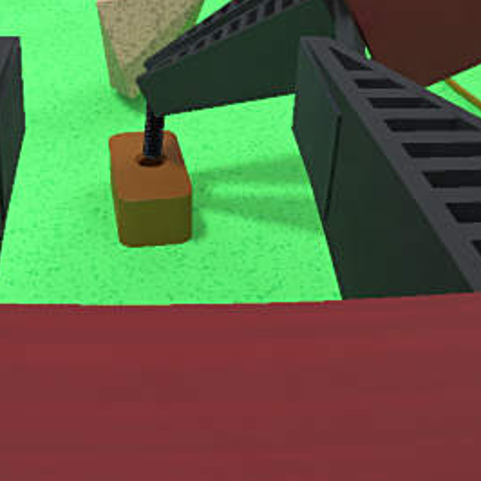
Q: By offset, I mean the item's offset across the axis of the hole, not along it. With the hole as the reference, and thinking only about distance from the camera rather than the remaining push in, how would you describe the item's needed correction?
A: Closer to the camera
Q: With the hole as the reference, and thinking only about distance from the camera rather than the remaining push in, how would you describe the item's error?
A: Further from the camera than the target
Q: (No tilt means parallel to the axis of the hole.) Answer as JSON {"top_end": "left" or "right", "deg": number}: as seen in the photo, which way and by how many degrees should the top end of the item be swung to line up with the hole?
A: {"top_end": "left", "deg": 5}
